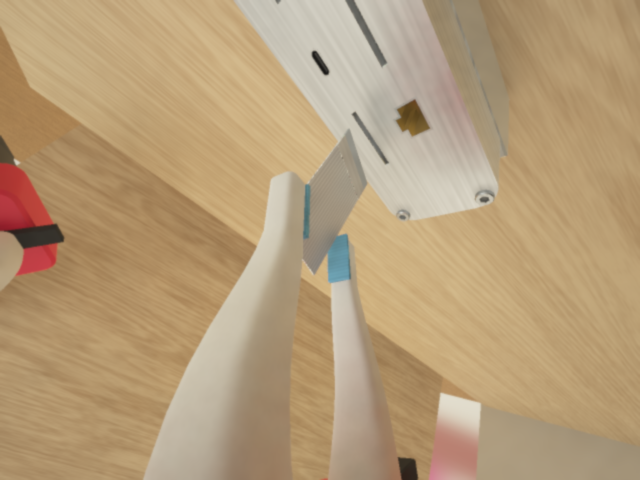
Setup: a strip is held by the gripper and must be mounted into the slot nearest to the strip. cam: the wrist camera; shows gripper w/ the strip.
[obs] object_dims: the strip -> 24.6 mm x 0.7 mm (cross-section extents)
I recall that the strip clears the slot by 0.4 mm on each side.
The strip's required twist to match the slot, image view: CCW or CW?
CCW
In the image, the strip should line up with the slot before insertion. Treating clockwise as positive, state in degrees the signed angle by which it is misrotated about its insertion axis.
+18°
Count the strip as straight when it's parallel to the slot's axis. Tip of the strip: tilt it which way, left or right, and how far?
5° to the left
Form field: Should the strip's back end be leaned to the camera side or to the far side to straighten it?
The back end should be leaned 2° to the camera side.
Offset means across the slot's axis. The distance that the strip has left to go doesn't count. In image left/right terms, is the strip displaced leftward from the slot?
Yes
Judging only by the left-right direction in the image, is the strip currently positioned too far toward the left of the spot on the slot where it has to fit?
Yes
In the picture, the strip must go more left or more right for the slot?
More right
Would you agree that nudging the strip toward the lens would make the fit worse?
No
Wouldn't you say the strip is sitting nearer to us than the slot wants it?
No
